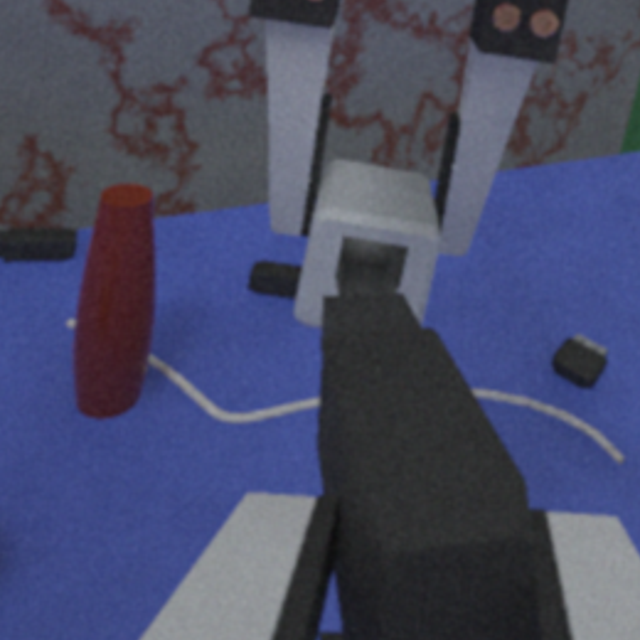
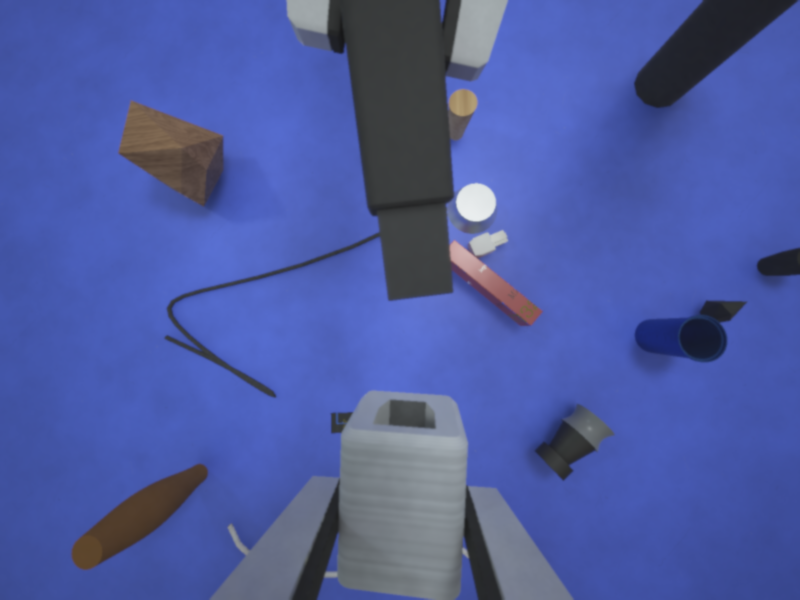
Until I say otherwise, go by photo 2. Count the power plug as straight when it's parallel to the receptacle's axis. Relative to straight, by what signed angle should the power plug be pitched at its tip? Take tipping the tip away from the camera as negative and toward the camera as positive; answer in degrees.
+9.2°
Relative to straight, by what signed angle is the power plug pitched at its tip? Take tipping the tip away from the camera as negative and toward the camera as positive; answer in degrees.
-9.2°
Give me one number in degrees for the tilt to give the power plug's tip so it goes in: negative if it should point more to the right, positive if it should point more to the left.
+8.3°
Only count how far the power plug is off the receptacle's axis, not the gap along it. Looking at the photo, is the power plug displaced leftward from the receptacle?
No
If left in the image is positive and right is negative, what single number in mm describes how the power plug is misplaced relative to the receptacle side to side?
-1.4 mm
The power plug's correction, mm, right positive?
-1.4 mm
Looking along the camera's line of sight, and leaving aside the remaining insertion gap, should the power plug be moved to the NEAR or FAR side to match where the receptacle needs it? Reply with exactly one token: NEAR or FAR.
FAR
